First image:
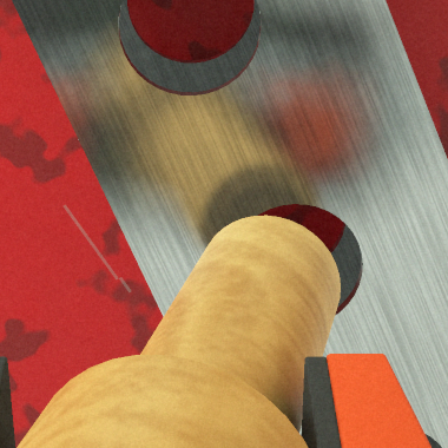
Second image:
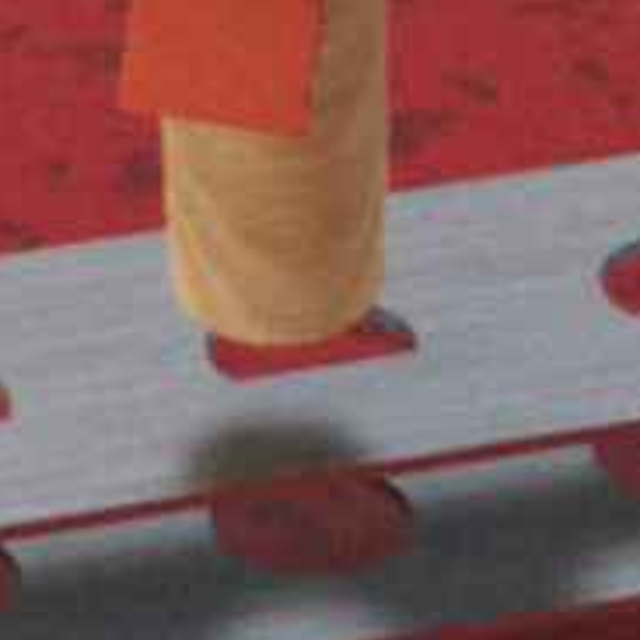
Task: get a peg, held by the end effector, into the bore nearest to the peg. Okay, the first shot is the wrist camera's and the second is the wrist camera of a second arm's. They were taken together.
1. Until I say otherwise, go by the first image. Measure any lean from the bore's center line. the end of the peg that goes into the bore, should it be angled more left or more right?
left
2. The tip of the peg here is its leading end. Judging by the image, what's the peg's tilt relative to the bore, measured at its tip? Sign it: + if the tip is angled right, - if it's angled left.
14°
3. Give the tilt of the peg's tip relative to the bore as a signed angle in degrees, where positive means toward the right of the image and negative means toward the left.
+14°
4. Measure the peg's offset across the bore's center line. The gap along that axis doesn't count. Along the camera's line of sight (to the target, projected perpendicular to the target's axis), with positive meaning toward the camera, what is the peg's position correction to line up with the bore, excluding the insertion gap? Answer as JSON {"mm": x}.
{"mm": -2.8}
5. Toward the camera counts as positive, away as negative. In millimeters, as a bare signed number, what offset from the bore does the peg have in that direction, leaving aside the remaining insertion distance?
2.8
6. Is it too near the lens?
Yes
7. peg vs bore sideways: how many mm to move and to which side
2.9 mm, right
